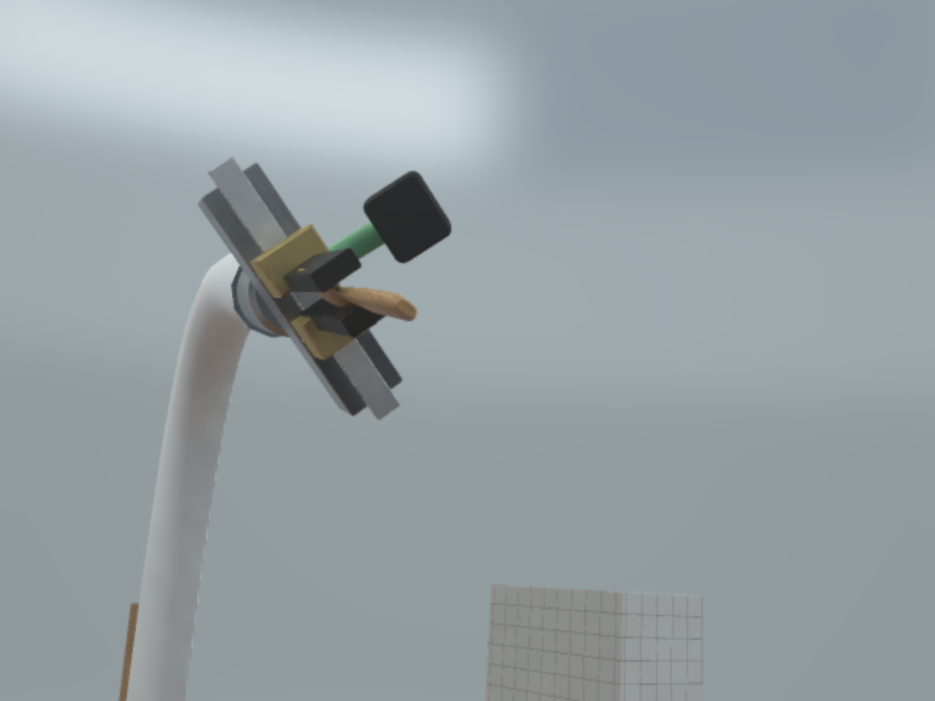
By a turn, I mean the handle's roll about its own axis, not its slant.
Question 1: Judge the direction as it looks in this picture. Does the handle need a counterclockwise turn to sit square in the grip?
no
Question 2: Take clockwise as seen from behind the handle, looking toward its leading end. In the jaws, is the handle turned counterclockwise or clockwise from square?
clockwise
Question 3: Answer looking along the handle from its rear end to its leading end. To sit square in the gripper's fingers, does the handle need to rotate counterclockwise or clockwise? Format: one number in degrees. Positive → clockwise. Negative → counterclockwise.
-20
